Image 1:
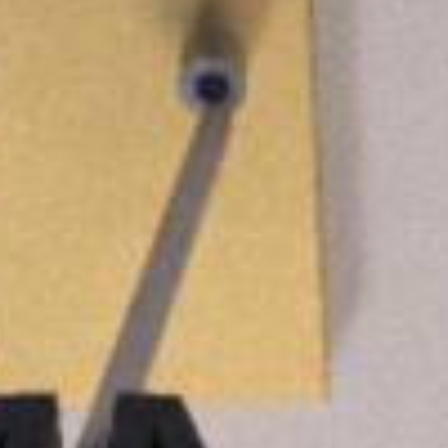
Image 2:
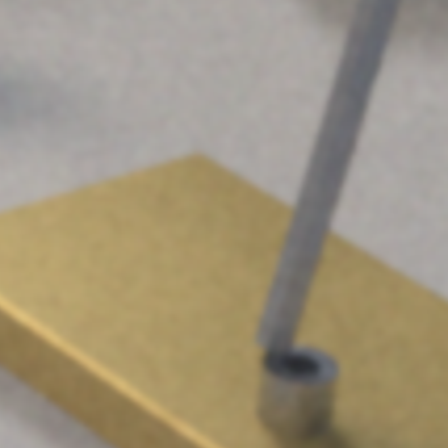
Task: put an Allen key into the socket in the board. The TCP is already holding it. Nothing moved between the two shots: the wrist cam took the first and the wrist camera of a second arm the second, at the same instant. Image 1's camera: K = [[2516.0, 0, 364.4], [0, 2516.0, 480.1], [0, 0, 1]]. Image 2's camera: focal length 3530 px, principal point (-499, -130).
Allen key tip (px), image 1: (218, 118)
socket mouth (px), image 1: (211, 88)
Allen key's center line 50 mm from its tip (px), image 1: (104, 435)
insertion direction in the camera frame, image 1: [0.00, -0.63, 0.77]
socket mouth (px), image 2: (300, 364)
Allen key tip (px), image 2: (272, 345)
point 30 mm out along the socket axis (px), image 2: (346, 1)
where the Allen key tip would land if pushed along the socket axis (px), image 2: (272, 349)
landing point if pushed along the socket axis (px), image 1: (218, 116)

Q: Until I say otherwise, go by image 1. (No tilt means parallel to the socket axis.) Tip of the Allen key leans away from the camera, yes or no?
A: Yes

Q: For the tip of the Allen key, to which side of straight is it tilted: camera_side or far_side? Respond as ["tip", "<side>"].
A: ["tip", "far_side"]

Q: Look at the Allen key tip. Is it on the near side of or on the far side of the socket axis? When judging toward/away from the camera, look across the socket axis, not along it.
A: far side

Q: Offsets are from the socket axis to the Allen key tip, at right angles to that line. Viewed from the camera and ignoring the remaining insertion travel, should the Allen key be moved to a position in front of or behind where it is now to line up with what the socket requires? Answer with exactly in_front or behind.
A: in_front

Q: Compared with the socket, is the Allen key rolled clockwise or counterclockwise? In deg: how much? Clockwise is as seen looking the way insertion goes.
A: Can't tell exactly from this view: probably between 12° clockwise and 20° counterclockwise. A closer look or another angle would help.

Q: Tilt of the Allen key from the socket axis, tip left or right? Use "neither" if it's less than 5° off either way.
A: right

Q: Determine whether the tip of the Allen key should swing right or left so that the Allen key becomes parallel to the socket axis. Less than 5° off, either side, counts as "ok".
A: left

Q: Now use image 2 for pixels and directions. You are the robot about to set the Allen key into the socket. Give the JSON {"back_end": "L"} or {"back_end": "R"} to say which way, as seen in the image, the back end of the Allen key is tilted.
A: {"back_end": "R"}

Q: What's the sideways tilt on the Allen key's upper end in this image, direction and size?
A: Right, 9°
